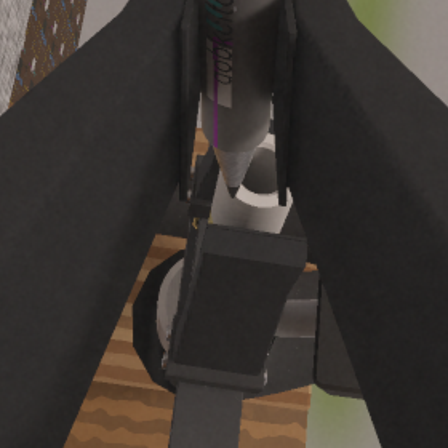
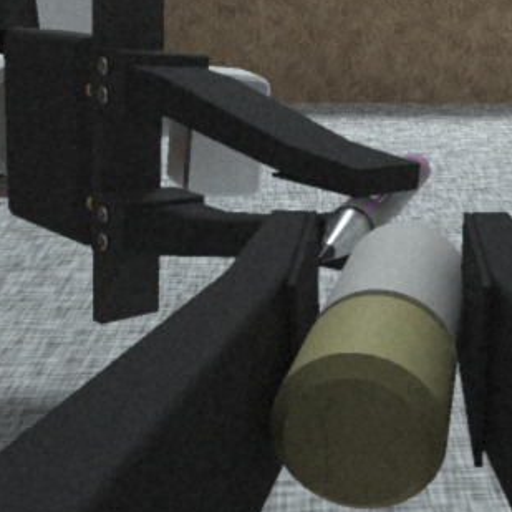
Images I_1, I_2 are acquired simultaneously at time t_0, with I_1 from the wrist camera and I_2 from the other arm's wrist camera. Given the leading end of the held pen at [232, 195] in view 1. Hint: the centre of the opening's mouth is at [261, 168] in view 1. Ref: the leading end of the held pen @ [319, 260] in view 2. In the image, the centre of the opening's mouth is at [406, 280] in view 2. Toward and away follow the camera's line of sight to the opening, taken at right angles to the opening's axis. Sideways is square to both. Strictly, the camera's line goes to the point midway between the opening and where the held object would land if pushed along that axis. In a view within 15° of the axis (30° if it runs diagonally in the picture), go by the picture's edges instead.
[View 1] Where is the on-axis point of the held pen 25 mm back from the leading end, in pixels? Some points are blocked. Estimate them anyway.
[235, 123]

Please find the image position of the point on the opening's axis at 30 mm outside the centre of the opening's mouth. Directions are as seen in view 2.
[425, 219]

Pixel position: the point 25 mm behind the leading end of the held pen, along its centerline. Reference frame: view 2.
[349, 231]

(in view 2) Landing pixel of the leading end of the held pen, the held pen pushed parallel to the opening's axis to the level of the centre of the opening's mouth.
[283, 318]

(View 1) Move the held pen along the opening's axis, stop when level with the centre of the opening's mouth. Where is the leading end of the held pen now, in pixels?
[219, 246]

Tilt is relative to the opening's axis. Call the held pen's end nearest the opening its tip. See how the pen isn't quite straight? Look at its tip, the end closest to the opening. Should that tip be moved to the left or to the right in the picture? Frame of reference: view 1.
Left

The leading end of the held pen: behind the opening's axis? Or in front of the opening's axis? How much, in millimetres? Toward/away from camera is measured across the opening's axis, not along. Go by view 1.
20.0 mm in front

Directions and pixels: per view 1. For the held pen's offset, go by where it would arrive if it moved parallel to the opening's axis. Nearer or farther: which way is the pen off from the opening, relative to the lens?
Nearer

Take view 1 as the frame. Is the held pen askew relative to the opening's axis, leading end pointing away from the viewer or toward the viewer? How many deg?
1° toward

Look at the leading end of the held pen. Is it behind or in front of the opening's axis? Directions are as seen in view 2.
behind

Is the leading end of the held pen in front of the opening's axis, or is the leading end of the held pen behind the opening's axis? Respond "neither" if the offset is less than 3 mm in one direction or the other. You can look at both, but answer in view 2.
behind
